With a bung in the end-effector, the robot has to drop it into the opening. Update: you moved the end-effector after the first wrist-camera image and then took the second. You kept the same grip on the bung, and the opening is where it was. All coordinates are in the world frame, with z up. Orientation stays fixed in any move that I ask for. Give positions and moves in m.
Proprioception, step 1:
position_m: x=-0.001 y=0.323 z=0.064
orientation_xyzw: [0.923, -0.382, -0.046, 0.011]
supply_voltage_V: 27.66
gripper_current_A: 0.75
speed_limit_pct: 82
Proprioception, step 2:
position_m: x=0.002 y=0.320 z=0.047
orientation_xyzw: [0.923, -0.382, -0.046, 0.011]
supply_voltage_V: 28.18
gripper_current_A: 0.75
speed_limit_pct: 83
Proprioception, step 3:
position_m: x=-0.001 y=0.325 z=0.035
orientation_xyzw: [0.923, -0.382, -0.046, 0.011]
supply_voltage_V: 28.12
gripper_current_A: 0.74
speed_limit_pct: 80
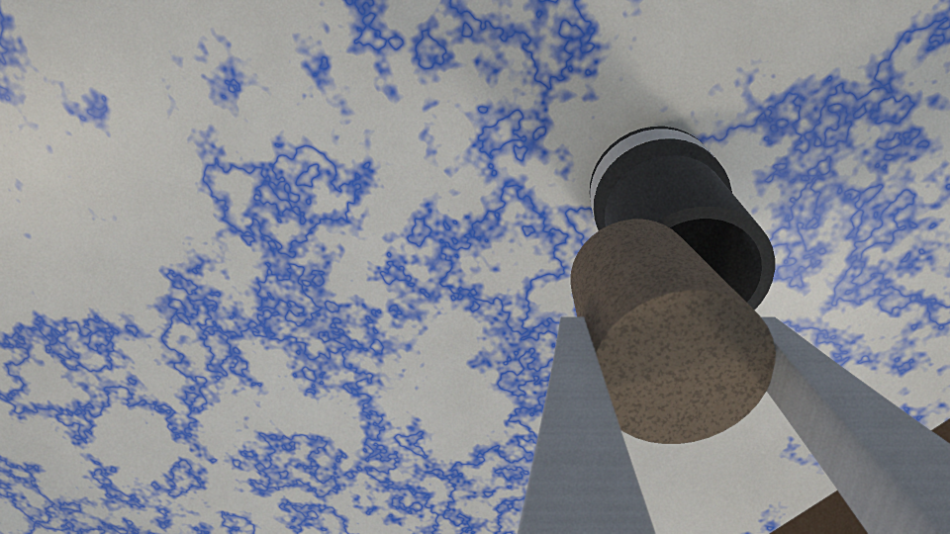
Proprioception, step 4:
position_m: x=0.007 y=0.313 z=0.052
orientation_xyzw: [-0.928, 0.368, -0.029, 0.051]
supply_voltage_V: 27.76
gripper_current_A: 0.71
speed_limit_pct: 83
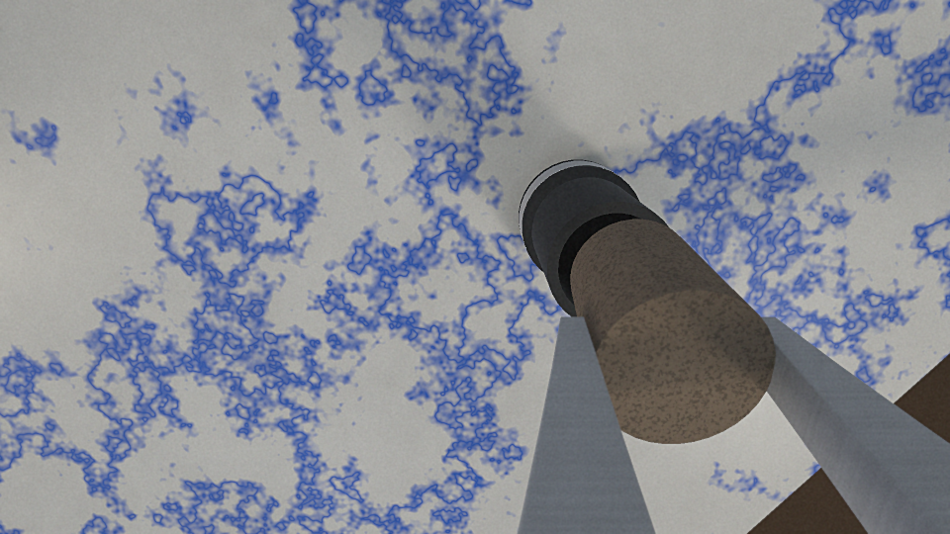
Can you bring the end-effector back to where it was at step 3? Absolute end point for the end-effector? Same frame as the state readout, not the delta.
x=-0.001 y=0.325 z=0.035
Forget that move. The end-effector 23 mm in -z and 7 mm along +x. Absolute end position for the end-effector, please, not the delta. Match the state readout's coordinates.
x=0.014 y=0.313 z=0.029
